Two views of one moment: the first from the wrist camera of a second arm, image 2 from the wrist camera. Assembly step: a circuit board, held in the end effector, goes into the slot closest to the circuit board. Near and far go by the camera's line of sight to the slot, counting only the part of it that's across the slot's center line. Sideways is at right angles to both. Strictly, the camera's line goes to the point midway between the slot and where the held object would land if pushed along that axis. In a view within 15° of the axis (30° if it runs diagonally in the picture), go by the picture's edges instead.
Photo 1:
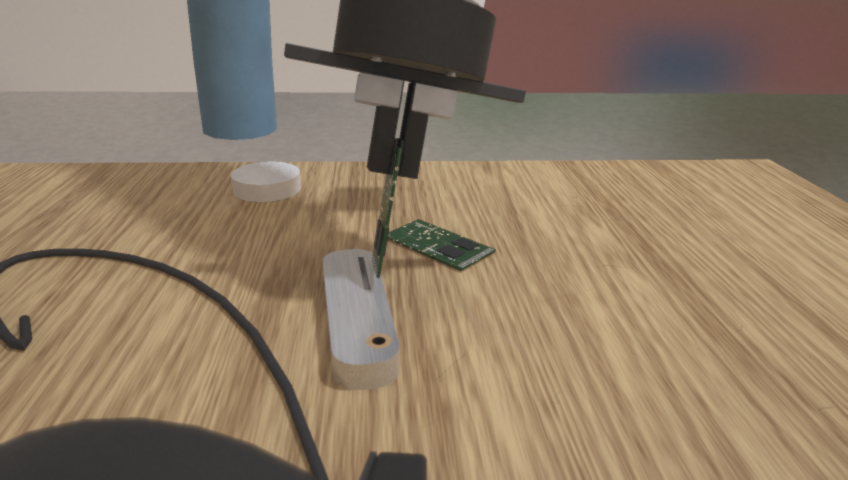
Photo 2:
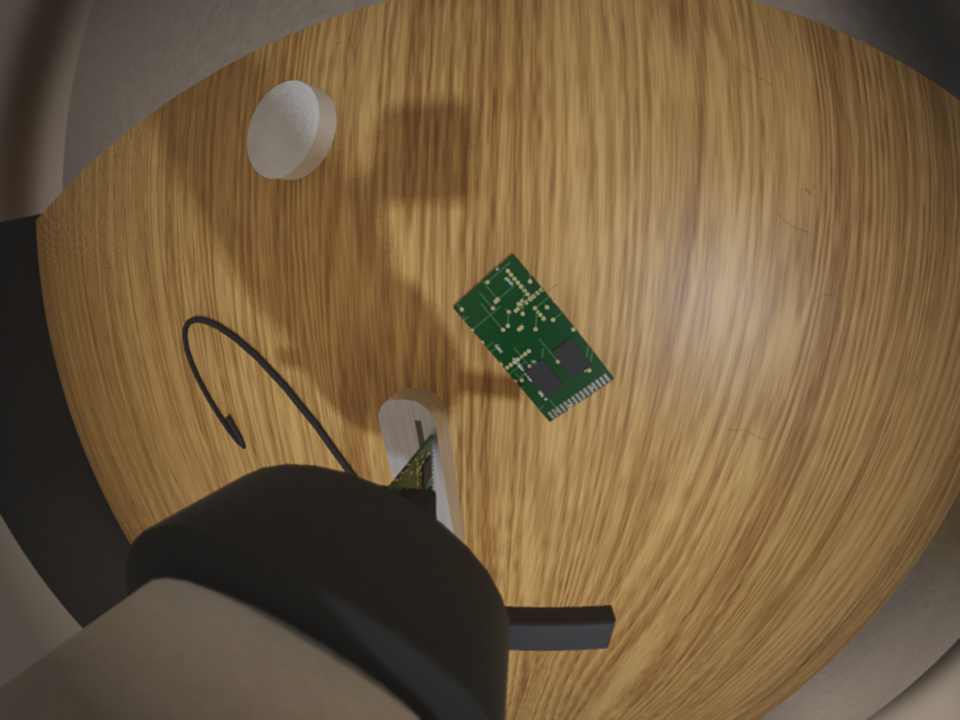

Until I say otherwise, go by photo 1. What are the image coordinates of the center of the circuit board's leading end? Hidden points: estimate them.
(375, 269)

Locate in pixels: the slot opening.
(363, 272)

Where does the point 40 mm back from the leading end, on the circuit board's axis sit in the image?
(388, 190)

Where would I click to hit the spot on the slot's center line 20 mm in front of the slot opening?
(363, 237)

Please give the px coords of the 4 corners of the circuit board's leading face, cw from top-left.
(371, 261), (374, 261), (379, 278), (376, 278)

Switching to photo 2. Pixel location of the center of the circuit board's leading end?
(432, 469)

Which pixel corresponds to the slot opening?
(423, 454)

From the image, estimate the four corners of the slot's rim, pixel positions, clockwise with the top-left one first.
(414, 420), (421, 420), (432, 485), (426, 484)

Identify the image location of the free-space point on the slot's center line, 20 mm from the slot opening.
(404, 479)

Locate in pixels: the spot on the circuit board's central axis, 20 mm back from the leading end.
(422, 487)

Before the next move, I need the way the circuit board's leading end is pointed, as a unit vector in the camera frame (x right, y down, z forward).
[0.09, -0.08, 0.99]

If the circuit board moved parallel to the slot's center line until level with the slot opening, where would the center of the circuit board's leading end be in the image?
(436, 464)

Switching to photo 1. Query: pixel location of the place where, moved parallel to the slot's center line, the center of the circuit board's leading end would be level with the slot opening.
(375, 276)

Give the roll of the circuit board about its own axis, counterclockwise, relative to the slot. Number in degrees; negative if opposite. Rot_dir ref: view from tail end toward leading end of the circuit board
-4

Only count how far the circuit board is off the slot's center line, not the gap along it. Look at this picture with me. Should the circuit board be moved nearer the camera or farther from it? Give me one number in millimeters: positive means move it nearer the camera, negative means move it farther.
-4.3 mm

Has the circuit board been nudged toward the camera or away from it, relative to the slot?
Toward it

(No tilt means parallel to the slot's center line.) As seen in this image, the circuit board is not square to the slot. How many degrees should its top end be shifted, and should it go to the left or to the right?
10 degrees, to the left

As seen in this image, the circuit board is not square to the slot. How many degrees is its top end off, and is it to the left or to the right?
10 degrees, to the right

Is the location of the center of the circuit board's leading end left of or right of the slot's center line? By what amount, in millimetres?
Right, 5.8 mm

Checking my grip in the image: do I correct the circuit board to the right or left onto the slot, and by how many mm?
Left, 5.8 mm

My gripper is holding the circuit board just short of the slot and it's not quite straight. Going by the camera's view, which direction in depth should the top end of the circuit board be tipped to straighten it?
Toward the camera
